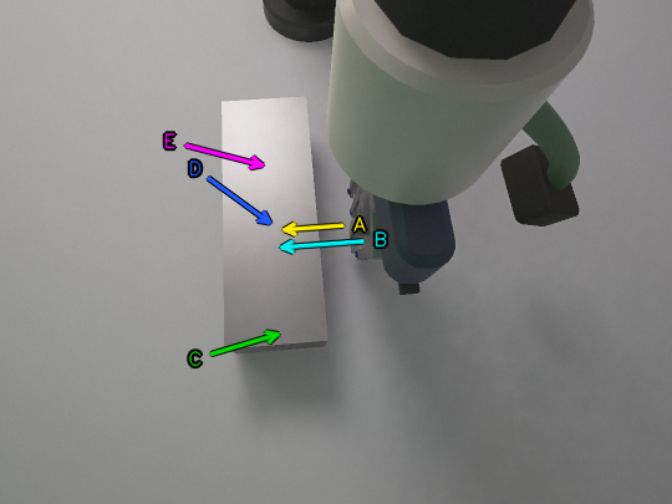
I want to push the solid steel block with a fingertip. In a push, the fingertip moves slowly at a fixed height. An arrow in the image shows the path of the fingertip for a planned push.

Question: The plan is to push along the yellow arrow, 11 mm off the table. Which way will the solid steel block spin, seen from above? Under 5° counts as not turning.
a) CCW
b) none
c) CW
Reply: b
